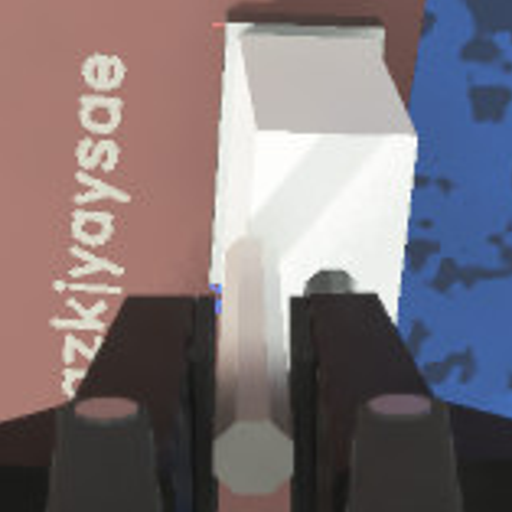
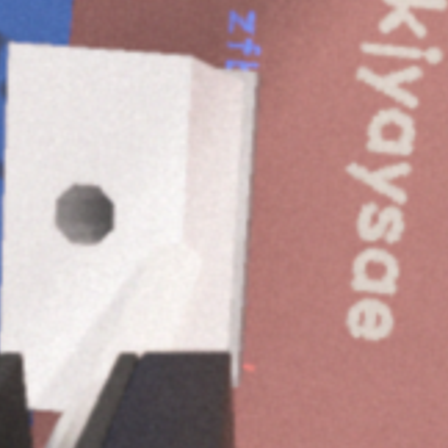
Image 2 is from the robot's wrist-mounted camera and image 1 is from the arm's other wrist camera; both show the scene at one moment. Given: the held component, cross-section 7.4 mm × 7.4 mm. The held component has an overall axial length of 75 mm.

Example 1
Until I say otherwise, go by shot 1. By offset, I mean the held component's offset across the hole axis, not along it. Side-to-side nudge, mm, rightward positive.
10.1 mm
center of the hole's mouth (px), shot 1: (330, 292)
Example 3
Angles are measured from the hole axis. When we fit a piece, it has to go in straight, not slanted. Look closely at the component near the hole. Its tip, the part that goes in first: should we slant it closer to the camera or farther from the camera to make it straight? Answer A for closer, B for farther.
A
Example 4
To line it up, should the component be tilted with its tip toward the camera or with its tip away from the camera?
Tilt it 14° with its tip toward the camera.
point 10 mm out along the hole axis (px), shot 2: (61, 216)
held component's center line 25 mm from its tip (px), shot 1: (251, 310)
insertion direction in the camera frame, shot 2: [0.07, -0.17, 0.98]
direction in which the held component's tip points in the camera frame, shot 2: [0.00, -0.40, 0.92]
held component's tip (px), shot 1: (251, 261)
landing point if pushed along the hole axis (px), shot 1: (250, 254)
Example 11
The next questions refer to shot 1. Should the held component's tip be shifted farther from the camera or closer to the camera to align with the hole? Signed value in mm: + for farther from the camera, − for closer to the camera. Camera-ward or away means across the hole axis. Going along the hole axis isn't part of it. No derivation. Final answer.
+8.8
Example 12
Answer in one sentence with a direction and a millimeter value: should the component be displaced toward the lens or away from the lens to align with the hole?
It should be displaced 8.8 mm away from the lens.
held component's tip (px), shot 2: (173, 272)
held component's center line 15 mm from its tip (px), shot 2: (156, 311)
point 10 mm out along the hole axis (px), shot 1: (338, 326)
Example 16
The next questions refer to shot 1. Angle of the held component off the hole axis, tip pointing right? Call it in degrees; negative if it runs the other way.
+1
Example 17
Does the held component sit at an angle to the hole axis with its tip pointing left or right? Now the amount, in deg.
1° right
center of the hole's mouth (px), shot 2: (84, 214)
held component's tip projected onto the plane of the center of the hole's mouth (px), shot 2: (177, 270)
